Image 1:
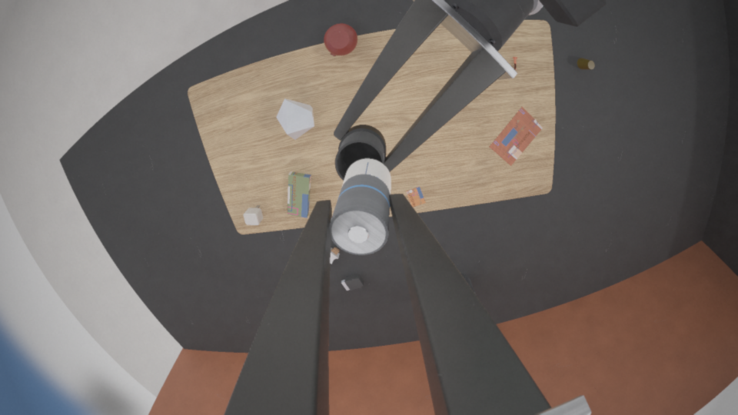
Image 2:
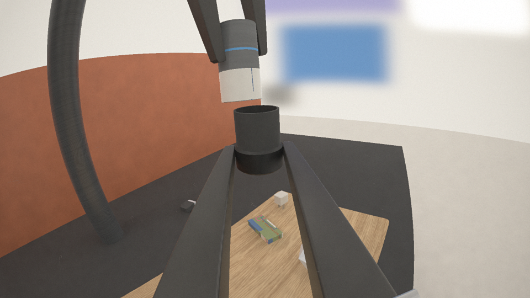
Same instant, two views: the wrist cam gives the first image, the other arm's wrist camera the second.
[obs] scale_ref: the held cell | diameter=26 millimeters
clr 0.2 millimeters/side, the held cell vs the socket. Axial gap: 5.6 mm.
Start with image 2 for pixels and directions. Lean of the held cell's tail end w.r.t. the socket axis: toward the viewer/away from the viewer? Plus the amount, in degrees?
6 degrees away

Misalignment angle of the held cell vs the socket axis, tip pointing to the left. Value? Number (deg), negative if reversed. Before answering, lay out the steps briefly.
Tip at (242, 100)
50 mm back along its center line: (235, 25)
If it were straight, that would be at (237, 22)
The difference has a component of 2.3 px to the left
At about 1.59 px/mm, that's 2.3 / 1.59 = 1.4 mm
Its tail end leans asin(1.4 / 50) = 2° that way, so its tip points to the right
Answer: -2

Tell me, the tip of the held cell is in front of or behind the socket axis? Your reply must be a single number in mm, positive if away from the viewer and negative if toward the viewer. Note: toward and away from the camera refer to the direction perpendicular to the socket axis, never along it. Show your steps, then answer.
Image 2: tip at (242, 100), socket at (256, 108)
Image 1: tip at (368, 179), socket at (359, 164)
Let g be the gap along the axis, d the offset away from image 2's camera, and s the offset to the right in image 2
s ≈ -8.7 mm
In image 2 it looks 5.9 mm out along the axis: 0.98 g + 0.18 d + 0.01 s = 5.9
In image 1 it looks 7.4 mm out along the axis: 0.33 g + 0.85 d - 0.4 s = 7.4
Solving: g = 5.7 mm, d = 2.4 mm
Answer: 2.4

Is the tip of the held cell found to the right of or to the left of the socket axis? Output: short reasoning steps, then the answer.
Tip at (242, 100), socket at (256, 108)
Gap along the axis ≈ 5.6 mm
Pushed straight in, it lands at (242, 109)
Its miss has a component of 13.6 px to the left
Scale that way ≈ 1.57 px/mm
Offset = 13.6 / 1.57 = 8.7 mm
Answer: left
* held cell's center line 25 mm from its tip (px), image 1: (364, 202)
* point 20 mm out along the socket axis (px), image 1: (356, 176)
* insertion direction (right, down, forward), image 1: [0.03, -0.43, 0.90]
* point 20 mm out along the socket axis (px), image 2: (254, 77)
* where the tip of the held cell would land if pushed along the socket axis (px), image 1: (368, 175)
